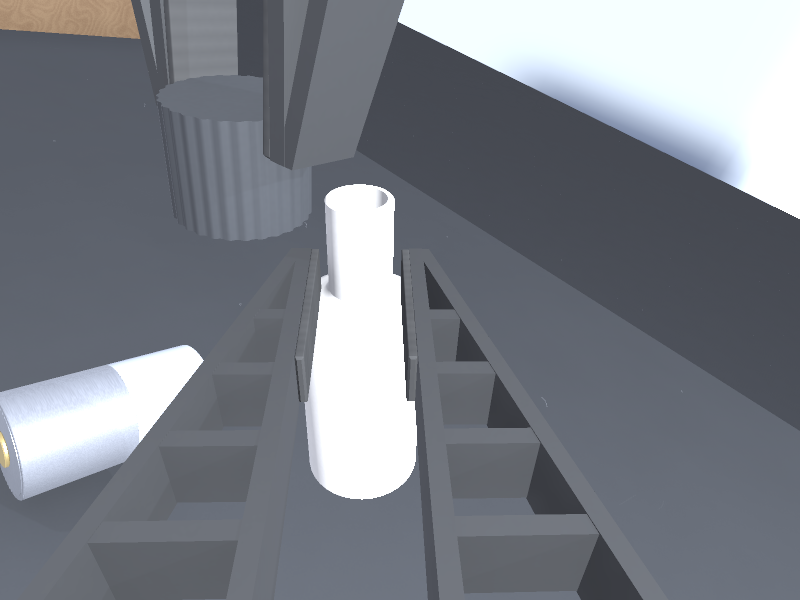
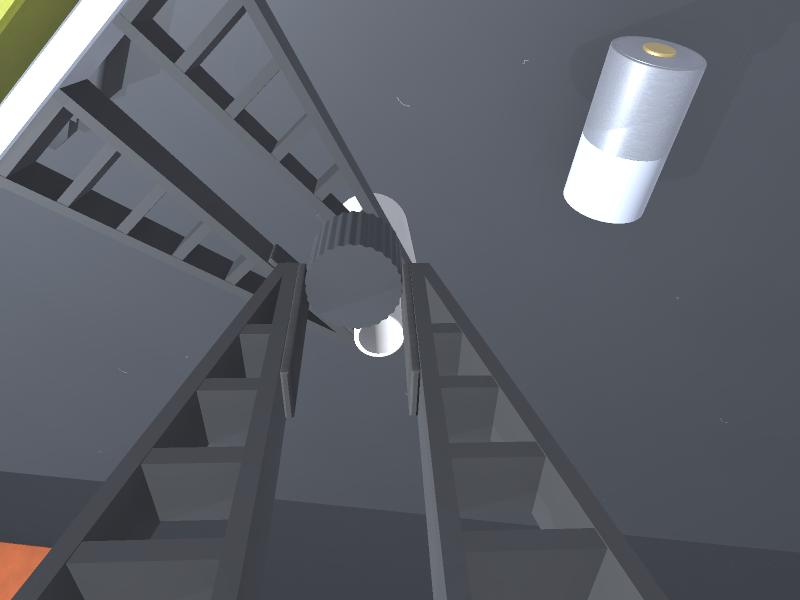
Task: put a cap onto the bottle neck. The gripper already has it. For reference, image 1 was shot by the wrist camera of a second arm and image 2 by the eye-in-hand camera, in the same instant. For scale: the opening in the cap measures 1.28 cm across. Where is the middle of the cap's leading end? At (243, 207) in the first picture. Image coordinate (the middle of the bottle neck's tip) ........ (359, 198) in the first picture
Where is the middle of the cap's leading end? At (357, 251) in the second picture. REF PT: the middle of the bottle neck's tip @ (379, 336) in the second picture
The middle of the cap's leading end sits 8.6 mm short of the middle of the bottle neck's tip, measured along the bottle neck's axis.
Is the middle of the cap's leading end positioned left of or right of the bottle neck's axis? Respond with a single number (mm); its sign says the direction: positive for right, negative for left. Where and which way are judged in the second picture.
-3.7
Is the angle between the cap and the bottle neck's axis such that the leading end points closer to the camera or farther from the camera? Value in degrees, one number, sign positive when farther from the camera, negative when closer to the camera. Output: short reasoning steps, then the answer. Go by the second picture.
Leading end at (357, 251)
10 mm back along its center line: (354, 276)
If it were straight, that would be at (357, 274)
The difference has a component of 1.1 px farther from the camera
At about 4.78 px/mm, that's 1.1 / 4.78 = 0.2 mm
Its tail end leans asin(0.2 / 10) = 1° that way, so its leading end points closer to the camera
So: -1
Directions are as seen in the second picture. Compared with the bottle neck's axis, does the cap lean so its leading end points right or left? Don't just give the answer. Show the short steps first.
Leading end at (357, 251)
10 mm back along its center line: (354, 276)
If it were straight, that would be at (357, 274)
The difference has a component of 3.0 px left
At about 5.4 px/mm, that's 3.0 / 5.4 = 0.6 mm
Its tail end leans asin(0.6 / 10) = 3° that way, so its leading end points right
So: Right
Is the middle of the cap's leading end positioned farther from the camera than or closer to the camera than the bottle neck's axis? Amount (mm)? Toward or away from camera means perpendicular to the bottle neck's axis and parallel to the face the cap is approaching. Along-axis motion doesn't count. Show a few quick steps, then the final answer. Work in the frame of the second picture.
The second picture: leading end at (357, 251), bottle neck at (379, 336)
The first picture: leading end at (243, 207), bottle neck at (359, 198)
Let g be the gap along the axis, d the offset away from the second picture's camera, and s the offset to the right in the second picture
s ≈ -3.7 mm
In the second picture it looks -17.3 mm out along the axis: 0.55 g + 0.83 d + 0.02 s = -17.3
In the first picture it looks -1.2 mm out along the axis: 0.91 g + 0.31 d + 0.28 s = -1.2
Solving: g = 8.9 mm, d = -26.7 mm
So: Closer, 26.7 mm
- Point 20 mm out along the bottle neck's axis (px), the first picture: (358, 77)
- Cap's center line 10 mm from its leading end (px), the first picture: (238, 133)
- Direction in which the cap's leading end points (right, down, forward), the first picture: [-0.09, 0.82, 0.57]
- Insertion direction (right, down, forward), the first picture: [-0.03, 0.83, 0.56]
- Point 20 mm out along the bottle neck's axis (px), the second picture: (384, 390)
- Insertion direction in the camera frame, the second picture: [-0.08, -0.49, 0.87]
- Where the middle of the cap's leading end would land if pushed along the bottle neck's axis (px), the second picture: (356, 234)
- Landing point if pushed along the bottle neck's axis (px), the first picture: (251, 263)
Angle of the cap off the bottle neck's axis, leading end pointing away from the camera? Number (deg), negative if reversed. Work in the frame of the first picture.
+1
